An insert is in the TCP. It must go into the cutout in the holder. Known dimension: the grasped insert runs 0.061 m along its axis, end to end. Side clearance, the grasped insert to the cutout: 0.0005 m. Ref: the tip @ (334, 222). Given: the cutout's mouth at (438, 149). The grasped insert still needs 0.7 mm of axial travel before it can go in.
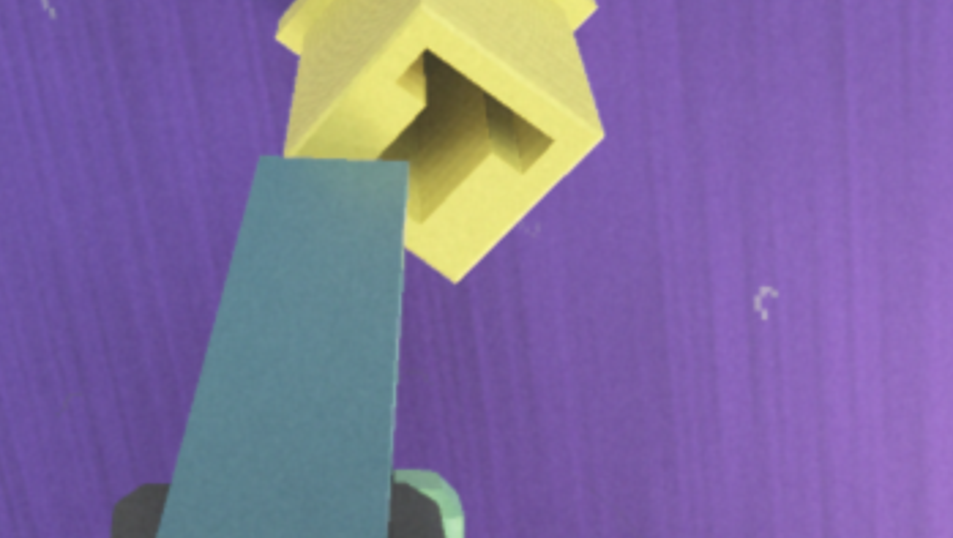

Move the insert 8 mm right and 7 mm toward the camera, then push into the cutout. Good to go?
No. Turn the insert 39 deg clockwise, as seen from its rear end. Then make that move, and guide it straight in.
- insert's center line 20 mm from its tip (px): (311, 370)
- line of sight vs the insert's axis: 31 deg
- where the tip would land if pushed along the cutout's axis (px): (334, 218)
